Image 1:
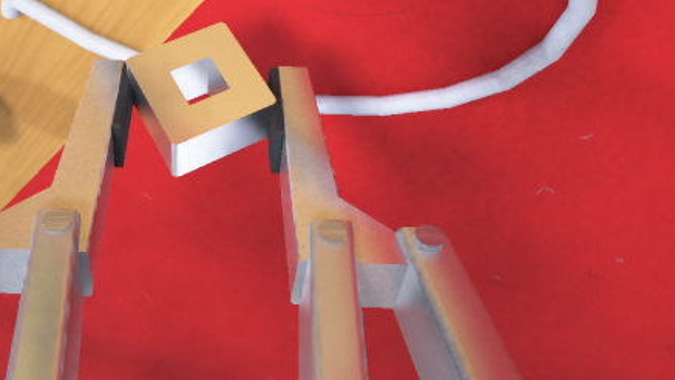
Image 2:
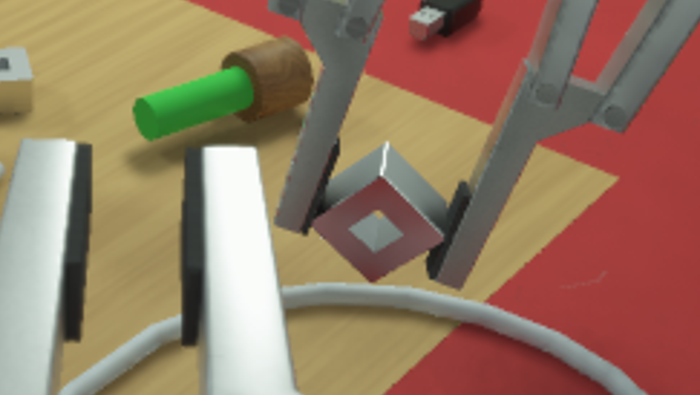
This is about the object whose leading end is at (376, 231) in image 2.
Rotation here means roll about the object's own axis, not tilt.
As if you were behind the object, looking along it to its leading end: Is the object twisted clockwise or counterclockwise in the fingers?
Counterclockwise
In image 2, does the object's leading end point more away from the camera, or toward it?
Toward
